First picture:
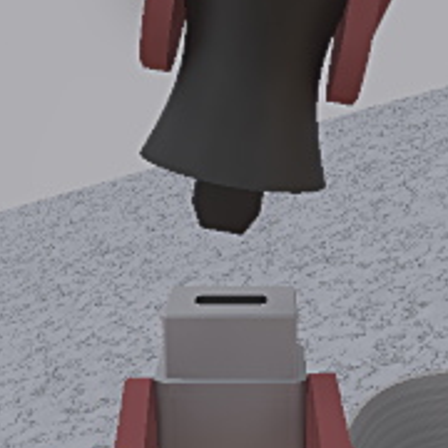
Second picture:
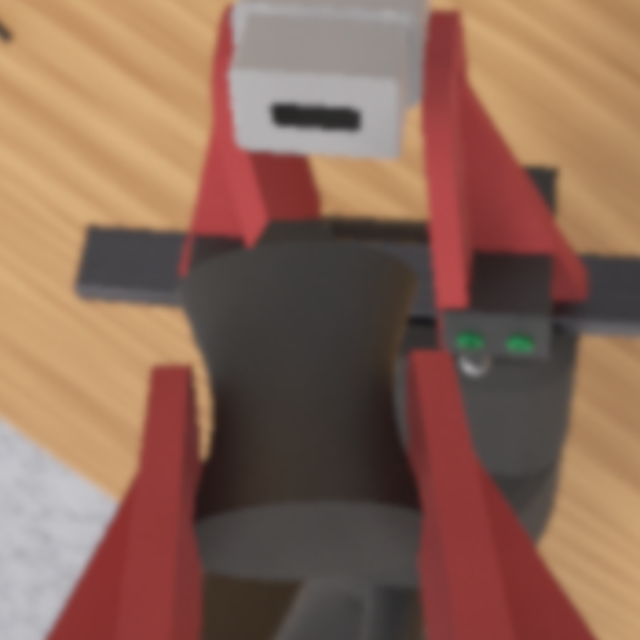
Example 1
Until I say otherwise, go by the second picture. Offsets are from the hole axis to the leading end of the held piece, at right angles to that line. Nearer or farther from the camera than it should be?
farther

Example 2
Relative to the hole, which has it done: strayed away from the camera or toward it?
away

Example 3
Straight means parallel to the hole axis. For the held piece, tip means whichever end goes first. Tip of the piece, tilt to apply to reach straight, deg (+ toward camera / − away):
-2°

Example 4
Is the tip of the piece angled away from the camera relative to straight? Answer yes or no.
no

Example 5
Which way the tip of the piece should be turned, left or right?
It should be turned to the right.

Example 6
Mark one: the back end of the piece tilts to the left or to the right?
right

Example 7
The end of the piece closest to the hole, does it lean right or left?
It leans left.
